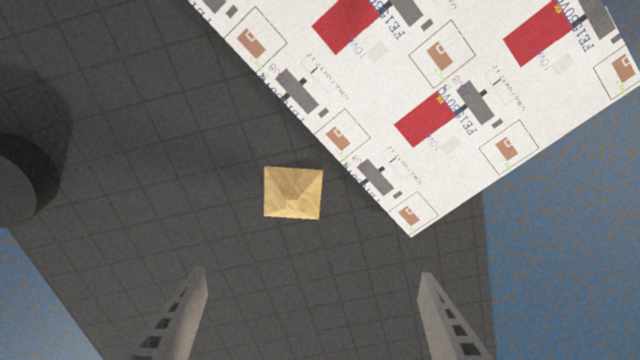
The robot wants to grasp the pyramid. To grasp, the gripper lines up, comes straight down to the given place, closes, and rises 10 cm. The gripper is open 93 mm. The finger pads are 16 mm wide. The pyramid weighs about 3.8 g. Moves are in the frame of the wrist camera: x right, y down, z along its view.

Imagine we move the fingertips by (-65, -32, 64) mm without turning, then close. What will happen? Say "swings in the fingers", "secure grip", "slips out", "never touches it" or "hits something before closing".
hits something before closing

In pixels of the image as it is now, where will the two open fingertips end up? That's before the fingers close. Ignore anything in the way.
(128, 199) and (284, 203)

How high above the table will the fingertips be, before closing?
9 mm

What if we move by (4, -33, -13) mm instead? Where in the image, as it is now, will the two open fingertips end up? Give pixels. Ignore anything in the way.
(207, 208) and (438, 215)

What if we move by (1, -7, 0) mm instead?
(207, 265) and (421, 270)

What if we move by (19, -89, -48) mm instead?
(223, 36) and (517, 45)

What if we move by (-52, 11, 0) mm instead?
(87, 305) and (301, 310)

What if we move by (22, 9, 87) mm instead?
(278, 261) and (420, 264)

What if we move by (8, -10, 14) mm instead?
(230, 252) and (428, 256)
